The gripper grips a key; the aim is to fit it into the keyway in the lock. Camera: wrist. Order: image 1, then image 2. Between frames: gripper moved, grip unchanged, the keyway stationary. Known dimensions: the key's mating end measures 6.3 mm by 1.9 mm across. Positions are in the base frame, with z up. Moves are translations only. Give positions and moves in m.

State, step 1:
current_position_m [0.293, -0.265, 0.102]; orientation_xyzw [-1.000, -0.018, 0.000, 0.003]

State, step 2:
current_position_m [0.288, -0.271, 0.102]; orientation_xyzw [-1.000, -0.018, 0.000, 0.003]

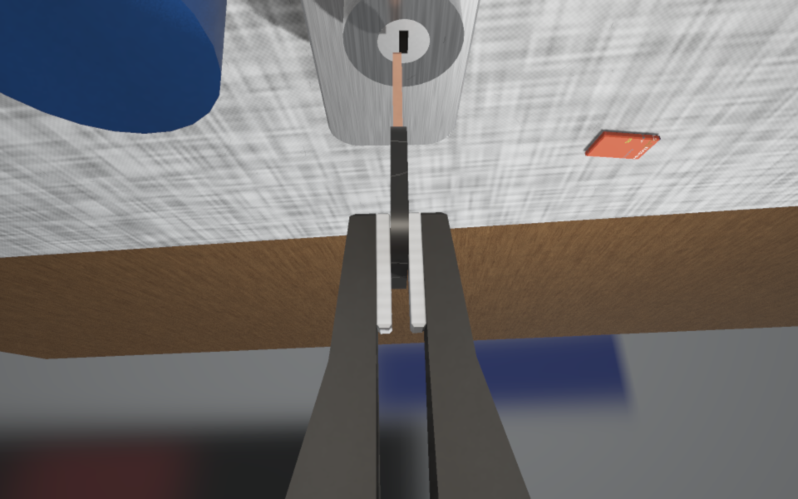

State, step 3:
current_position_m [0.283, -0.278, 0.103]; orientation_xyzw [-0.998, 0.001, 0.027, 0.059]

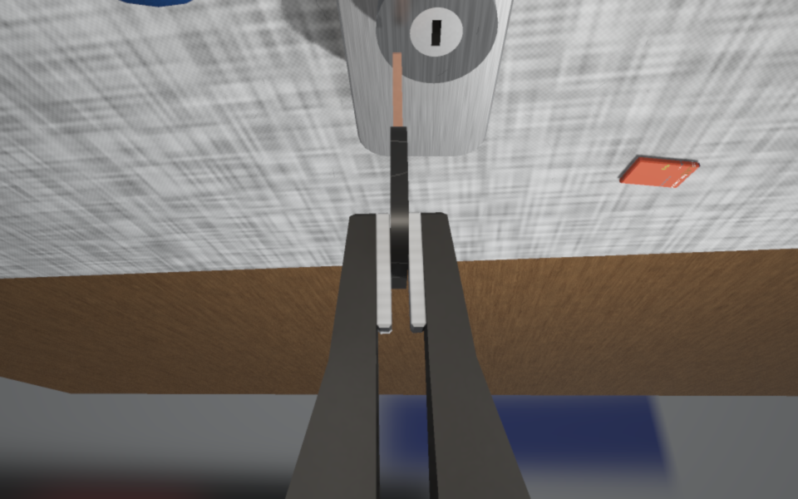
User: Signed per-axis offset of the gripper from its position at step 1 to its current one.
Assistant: [-0.010, -0.013, 0.001]
